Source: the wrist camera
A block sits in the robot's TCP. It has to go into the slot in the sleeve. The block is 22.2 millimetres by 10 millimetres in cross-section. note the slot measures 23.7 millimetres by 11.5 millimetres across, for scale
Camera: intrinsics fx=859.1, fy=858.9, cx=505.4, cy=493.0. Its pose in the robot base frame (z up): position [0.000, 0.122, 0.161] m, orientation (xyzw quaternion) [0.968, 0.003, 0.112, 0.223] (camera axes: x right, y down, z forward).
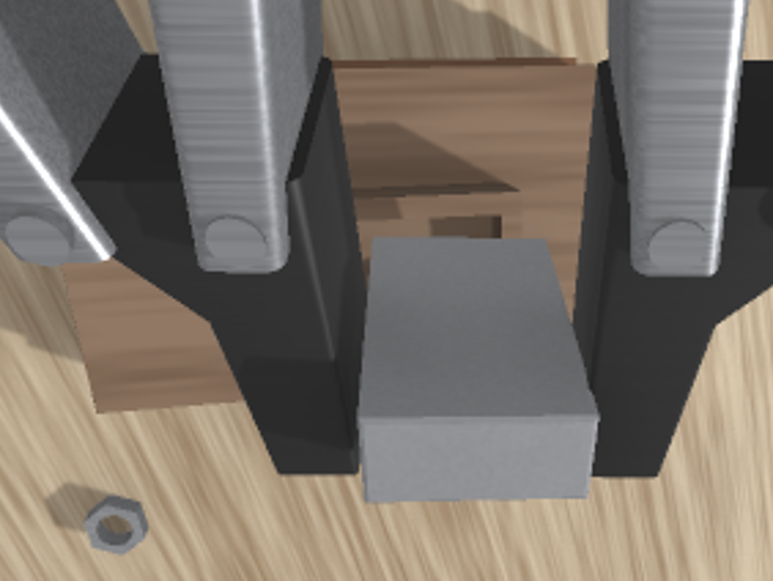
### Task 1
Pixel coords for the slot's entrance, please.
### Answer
(421, 259)

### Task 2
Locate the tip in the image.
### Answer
(459, 272)

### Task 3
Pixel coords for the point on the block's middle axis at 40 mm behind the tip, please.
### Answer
(477, 451)

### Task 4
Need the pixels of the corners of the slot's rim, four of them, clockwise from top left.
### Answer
(333, 222), (501, 214), (503, 294), (342, 305)

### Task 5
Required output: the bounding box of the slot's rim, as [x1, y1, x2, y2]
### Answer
[333, 214, 503, 305]

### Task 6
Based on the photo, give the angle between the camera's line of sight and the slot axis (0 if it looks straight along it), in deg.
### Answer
13.0 degrees

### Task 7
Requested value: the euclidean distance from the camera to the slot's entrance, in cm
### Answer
12.8 cm

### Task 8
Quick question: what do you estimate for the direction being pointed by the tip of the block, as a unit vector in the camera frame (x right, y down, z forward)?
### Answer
[-0.09, -0.63, 0.77]

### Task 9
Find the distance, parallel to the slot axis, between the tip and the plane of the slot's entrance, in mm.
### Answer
Hard to tell from nearly end-on: probably 8 to 22 mm. A side view would settle it.

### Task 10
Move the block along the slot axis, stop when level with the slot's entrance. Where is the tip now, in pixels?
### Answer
(446, 256)

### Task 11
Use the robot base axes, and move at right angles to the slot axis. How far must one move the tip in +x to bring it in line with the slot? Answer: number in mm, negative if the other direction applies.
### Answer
-3.5

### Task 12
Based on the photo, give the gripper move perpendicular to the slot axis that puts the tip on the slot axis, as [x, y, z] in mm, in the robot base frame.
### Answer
[-3.5, -0.5, 0.0]

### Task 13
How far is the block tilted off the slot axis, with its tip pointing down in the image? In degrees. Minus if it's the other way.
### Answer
-13.0

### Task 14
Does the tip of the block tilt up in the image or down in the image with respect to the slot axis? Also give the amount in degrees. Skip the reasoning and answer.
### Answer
Up, 13.0 degrees

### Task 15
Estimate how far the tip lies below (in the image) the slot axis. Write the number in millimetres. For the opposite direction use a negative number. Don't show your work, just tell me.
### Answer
-0.3

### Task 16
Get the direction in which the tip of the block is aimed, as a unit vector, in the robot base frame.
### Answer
[0.11, 0.23, -0.97]

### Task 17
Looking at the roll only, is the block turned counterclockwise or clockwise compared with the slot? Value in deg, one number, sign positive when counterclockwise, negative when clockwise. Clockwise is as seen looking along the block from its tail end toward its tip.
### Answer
-1.4

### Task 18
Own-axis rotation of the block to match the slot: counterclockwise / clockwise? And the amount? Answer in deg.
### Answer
Counterclockwise, 1.4 degrees

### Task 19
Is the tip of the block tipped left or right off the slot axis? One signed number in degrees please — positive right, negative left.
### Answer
7.1

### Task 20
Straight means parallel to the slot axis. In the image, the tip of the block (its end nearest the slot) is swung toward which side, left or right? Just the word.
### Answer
right

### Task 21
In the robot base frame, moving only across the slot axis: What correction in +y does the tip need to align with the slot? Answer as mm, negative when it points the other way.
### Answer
-0.5

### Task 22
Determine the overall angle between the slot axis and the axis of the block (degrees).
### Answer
14.9 degrees
